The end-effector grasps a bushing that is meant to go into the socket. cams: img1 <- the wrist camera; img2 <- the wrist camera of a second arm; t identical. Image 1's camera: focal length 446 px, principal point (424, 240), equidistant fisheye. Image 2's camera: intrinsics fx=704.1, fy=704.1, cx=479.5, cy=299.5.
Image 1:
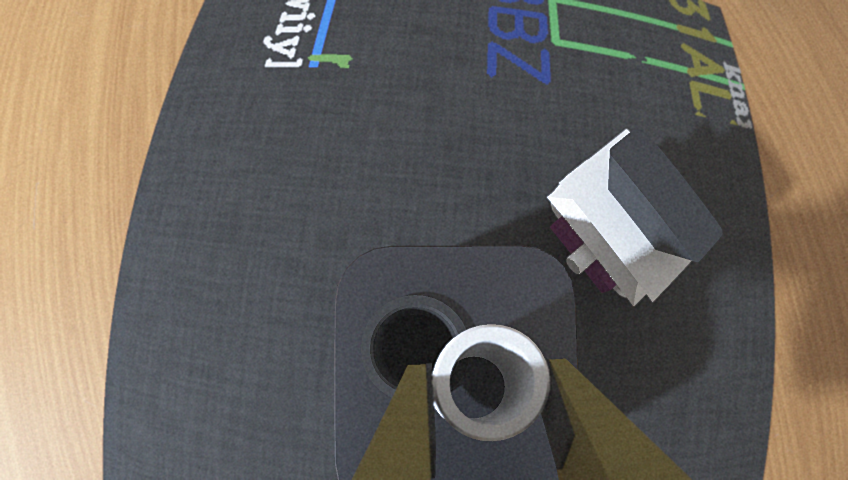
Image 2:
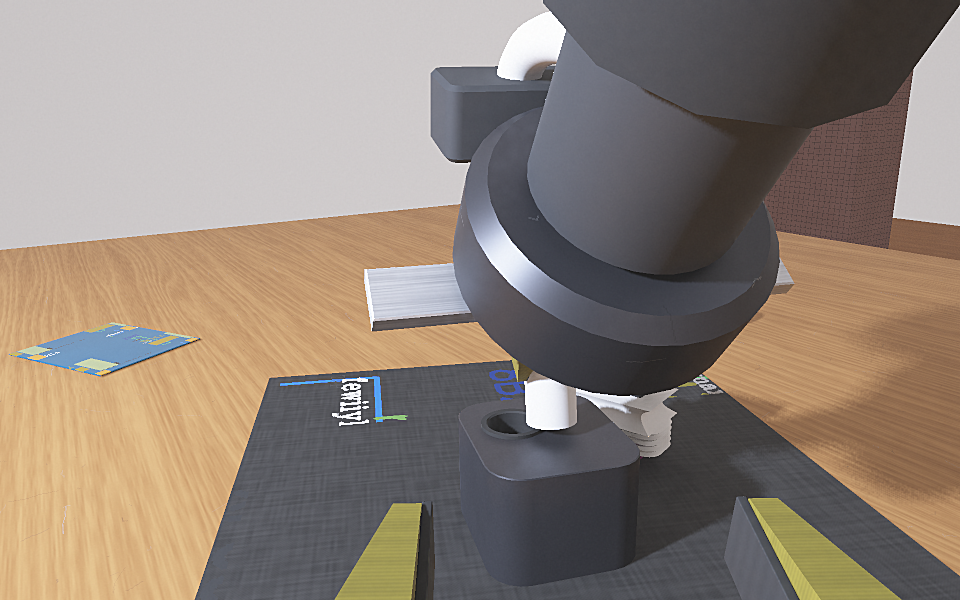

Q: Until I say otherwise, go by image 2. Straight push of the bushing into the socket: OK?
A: No. Swing the bushing's tail end 3° right and 6° to the near side, pivoting on its leading end. Move the bushing 14 mm left and 4 mm to the far side. Then guide it straight in.
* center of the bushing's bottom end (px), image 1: (473, 387)
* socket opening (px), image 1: (415, 349)
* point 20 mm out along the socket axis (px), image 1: (414, 350)
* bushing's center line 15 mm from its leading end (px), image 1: (483, 384)
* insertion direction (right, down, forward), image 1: [-0.01, 0.23, 0.97]
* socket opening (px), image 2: (512, 421)
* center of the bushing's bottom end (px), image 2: (551, 421)
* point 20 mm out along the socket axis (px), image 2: (512, 370)
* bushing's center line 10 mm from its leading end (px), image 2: (550, 394)
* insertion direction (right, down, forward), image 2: [0.02, 0.96, 0.27]
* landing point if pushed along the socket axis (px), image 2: (551, 427)
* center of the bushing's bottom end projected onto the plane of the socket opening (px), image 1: (472, 386)
